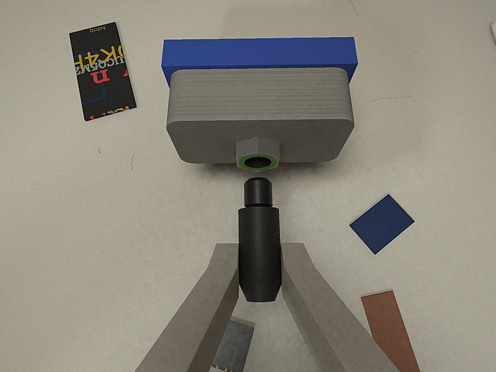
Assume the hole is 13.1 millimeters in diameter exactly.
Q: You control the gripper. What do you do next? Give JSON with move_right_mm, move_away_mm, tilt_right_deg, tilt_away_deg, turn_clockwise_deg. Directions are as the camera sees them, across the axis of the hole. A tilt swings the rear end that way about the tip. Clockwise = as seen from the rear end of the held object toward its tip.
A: {"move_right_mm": 0.1, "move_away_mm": 5.1, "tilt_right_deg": 0, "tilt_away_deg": -7, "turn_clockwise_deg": 0}
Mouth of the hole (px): [257, 162]
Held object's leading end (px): [257, 179]
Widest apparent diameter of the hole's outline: 27 px
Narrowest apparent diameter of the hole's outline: 11 px
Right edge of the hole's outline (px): [271, 162]
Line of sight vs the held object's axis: 75 degrees
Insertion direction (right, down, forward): [-0.01, -0.94, 0.35]
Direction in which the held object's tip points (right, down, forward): [-0.02, -0.97, 0.24]
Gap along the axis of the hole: 11.0 mm
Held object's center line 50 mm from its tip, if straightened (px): [260, 294]
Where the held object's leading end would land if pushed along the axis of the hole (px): [257, 158]
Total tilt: 7 degrees
